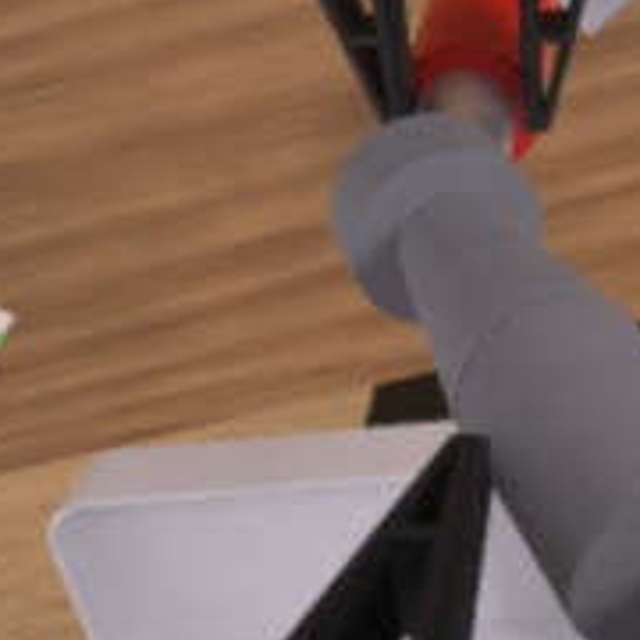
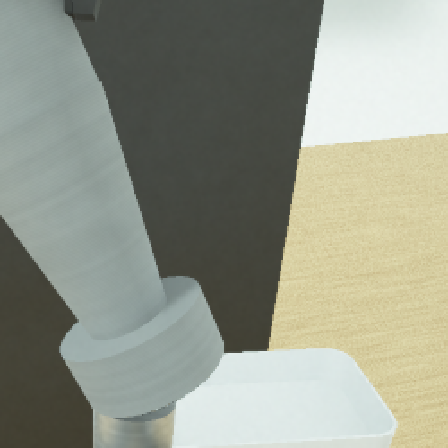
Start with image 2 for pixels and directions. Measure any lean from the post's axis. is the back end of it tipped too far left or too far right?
left

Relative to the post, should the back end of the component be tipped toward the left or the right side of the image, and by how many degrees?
Toward the right side, 27 degrees

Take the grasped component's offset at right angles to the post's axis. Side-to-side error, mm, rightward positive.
3.6 mm

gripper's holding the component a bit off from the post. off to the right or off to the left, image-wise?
to the right

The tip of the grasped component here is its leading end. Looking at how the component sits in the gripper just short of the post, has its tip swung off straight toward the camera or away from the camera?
Its tip has swung 4° away from the camera.

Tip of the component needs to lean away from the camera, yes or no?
No

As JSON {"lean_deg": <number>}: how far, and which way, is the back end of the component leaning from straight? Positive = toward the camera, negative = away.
{"lean_deg": 4}
